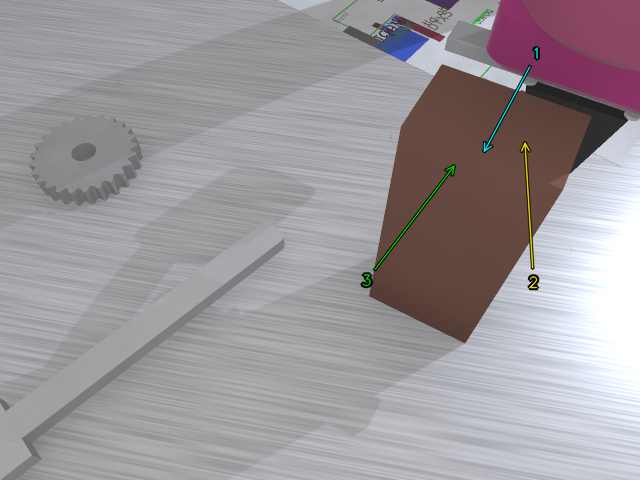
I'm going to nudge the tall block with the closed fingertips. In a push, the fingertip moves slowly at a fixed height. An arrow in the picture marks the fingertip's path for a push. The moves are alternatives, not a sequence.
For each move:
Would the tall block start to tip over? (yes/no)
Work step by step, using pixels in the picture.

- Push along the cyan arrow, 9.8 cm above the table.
Center of mass: (455, 226)
Path: (530, 66) to (484, 151)
The push is 9.8 cm up, and the edge of the base is 1.6 cm past the center of mass.
Tipping takes table friction over about 0.2, and most tables have more.
Answer: yes

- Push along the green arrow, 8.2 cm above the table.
Center of mass: (455, 226)
Path: (374, 269) to (454, 166)
The push is 8.2 cm up, and the edge of the base is 1.9 cm past the center of mass.
Tipping takes table friction over about 0.2, and most tables have more.
Answer: yes
